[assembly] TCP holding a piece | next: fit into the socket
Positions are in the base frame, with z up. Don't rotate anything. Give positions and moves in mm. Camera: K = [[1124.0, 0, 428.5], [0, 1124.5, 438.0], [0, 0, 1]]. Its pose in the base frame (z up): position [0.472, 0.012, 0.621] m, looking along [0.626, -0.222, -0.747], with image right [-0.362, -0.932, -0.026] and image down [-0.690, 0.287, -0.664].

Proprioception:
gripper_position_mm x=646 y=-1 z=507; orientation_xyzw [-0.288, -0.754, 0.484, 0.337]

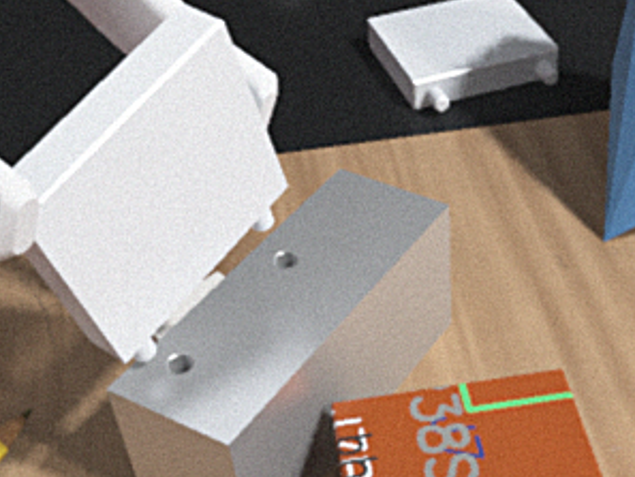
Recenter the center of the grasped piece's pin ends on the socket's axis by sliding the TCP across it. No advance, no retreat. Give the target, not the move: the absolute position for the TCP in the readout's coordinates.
x=646 y=-6 z=507
